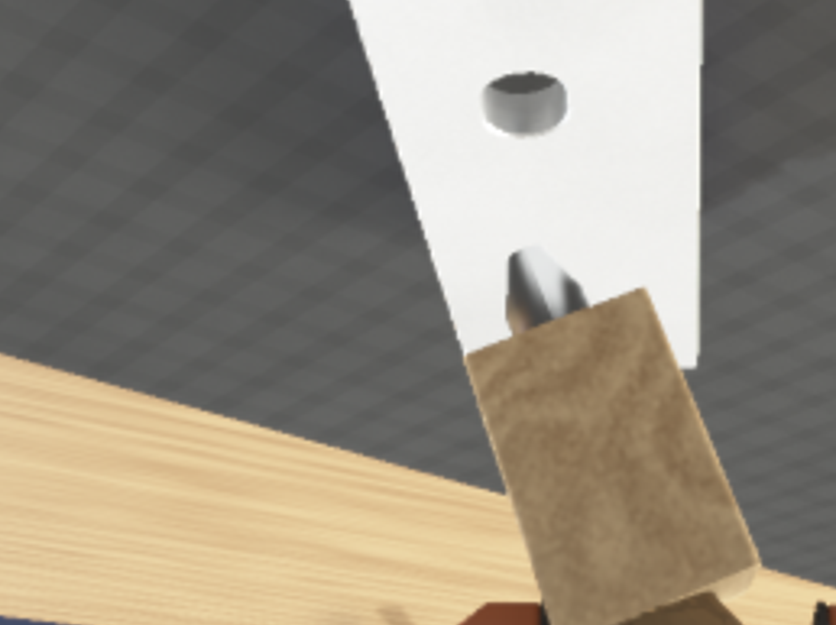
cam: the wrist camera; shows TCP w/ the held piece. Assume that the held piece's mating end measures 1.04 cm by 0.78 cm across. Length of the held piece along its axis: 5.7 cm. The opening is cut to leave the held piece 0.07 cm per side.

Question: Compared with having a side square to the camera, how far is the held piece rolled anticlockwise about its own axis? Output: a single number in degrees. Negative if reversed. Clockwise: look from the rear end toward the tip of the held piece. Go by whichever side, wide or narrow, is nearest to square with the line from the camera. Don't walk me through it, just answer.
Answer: -2
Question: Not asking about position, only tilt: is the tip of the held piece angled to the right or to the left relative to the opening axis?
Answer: left
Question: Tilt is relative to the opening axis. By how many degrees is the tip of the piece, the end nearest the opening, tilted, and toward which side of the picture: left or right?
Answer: 15° to the left
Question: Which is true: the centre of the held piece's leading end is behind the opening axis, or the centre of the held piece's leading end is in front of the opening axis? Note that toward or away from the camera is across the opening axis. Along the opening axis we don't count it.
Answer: in front
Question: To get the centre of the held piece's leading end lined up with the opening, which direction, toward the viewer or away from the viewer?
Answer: away
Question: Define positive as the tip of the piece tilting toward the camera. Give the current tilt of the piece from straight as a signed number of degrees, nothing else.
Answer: 7
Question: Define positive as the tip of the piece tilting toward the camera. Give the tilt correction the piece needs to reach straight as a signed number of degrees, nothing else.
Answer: -7
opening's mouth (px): (524, 106)
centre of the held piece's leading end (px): (526, 256)
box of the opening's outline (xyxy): [480, 73, 568, 136]
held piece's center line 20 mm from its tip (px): (600, 457)
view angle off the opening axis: 55 degrees
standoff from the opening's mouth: 19.2 mm
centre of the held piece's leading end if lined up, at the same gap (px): (537, 266)
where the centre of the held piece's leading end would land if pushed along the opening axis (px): (514, 94)
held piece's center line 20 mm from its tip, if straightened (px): (541, 462)
